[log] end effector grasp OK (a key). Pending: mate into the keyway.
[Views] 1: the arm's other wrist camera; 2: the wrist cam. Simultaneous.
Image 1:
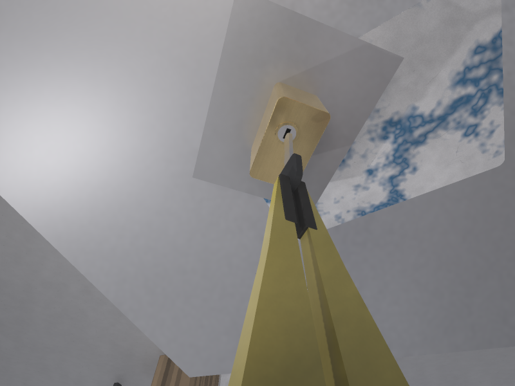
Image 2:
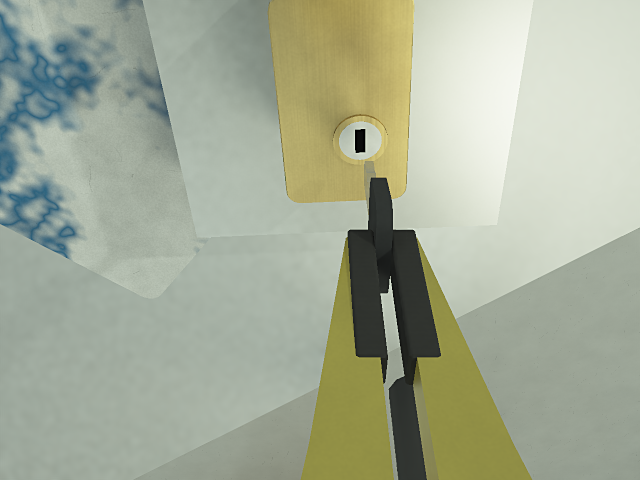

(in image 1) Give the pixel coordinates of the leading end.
(287, 135)
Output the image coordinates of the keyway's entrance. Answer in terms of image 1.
(286, 133)
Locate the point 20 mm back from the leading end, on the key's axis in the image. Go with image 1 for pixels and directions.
(288, 152)
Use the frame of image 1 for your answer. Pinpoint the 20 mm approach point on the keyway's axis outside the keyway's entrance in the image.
(289, 145)
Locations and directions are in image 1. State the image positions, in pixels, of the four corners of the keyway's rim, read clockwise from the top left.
(287, 128), (291, 129), (286, 139), (282, 138)
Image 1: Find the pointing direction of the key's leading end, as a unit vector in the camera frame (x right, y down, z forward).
[0.08, -0.70, 0.71]
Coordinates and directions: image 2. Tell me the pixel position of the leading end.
(368, 168)
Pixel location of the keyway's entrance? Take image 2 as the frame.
(360, 141)
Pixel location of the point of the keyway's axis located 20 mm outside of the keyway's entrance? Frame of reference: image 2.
(364, 174)
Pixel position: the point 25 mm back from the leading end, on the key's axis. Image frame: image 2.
(373, 201)
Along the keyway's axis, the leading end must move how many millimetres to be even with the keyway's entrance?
11.8 mm
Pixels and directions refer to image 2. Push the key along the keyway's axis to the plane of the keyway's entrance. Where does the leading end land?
(365, 149)
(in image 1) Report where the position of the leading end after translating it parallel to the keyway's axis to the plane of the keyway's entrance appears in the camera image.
(286, 129)
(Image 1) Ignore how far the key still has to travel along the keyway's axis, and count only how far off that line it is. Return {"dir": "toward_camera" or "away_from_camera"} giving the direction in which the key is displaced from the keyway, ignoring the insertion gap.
{"dir": "toward_camera"}
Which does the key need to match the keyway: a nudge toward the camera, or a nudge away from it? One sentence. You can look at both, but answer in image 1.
It needs a nudge away from the camera.
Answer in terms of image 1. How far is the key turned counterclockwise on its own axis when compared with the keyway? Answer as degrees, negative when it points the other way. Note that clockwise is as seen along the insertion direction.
-3
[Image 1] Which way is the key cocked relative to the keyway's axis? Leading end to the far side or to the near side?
near side
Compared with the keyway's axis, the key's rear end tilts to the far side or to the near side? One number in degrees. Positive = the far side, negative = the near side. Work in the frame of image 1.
+9
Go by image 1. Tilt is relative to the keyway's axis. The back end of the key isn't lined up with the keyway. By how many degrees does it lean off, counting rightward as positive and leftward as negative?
-6°
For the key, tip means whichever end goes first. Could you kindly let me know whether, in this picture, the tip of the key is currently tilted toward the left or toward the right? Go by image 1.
The tip is tilted toward the right.
